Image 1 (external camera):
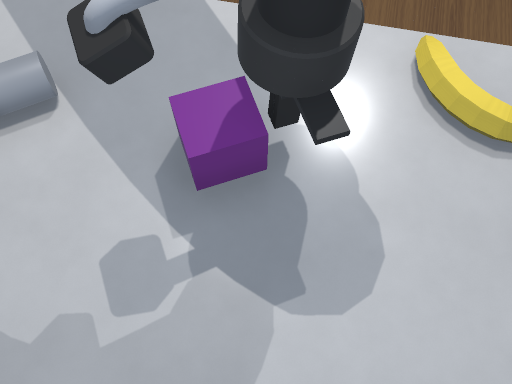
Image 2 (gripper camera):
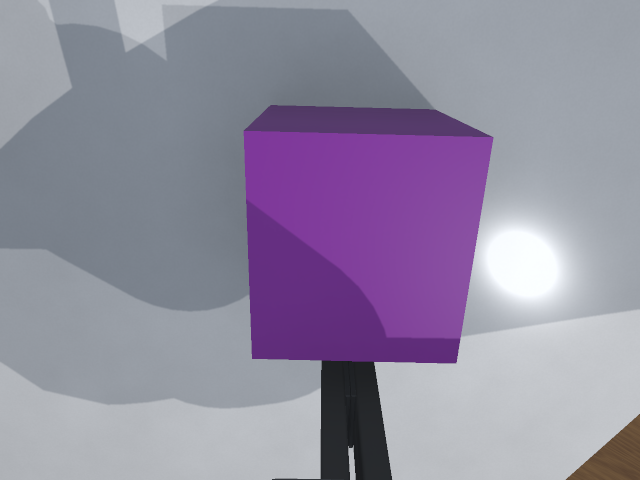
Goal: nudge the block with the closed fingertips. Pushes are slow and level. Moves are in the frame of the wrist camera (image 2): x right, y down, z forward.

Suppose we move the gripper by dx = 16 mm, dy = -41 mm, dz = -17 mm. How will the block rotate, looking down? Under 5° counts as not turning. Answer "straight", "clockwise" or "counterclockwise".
counterclockwise
